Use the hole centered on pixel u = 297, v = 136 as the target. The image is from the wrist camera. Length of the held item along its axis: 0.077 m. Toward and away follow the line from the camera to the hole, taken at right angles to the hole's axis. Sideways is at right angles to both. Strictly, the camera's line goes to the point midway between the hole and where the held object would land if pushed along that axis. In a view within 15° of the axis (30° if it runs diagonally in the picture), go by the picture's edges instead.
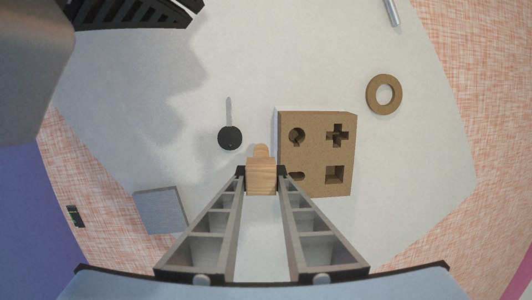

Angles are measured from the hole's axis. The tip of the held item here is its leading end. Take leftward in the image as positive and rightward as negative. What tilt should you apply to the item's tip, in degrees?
2°
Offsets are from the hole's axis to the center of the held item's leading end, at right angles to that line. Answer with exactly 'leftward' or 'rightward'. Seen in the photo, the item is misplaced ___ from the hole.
leftward
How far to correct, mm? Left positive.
-35.0 mm
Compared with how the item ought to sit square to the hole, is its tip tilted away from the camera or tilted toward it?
Away from the camera
